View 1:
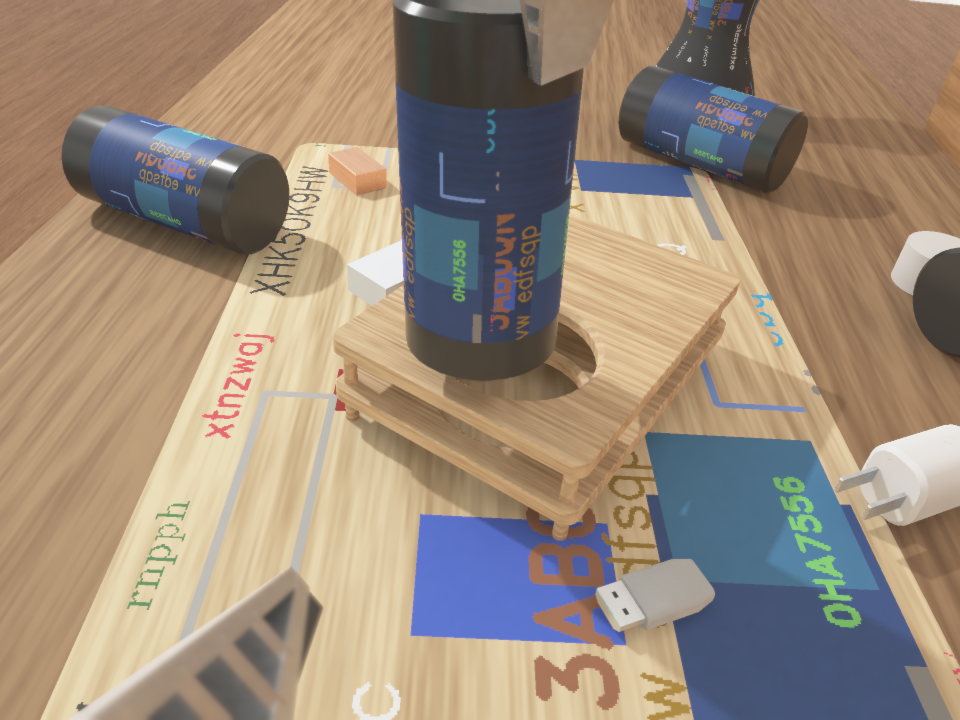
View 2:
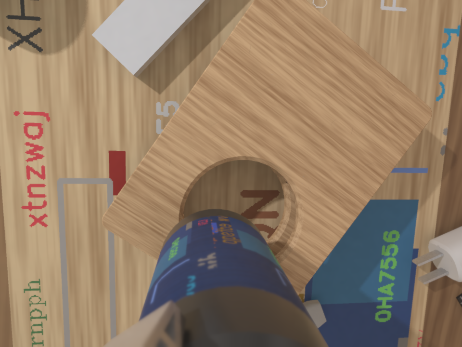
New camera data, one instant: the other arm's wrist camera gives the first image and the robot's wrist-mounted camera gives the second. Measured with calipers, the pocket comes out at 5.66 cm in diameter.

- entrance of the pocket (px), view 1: [518, 343]
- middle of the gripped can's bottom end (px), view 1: [480, 339]
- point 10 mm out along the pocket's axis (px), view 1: [521, 320]
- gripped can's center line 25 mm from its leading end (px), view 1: [483, 272]
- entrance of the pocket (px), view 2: [242, 219]
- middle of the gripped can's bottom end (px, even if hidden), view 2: [214, 261]
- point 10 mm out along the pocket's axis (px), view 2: [246, 225]
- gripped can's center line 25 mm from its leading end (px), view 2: [217, 284]
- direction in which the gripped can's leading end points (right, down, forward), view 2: [-0.09, -0.12, 0.99]
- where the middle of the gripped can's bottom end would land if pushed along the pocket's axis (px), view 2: [212, 250]
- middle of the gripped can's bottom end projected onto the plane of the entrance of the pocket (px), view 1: [478, 369]

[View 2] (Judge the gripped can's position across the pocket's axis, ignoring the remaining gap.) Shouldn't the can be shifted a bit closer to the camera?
Yes

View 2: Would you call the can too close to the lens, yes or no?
No

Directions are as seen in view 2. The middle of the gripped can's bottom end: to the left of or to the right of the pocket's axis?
left

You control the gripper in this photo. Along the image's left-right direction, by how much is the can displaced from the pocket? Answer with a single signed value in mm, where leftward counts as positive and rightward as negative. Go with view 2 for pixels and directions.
+18.8 mm

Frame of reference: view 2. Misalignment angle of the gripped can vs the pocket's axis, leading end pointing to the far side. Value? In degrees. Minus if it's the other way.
3

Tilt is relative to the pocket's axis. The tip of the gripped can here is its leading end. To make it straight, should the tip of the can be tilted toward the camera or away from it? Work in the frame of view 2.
The tip should be tilted 3° toward the camera.

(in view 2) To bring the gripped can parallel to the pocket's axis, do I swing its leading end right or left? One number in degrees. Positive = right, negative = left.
-1

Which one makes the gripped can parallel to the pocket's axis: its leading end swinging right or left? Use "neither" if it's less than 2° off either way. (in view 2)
neither

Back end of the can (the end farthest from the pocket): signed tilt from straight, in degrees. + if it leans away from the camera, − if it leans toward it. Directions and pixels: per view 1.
2°

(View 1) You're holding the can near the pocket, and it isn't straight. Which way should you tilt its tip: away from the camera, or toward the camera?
away
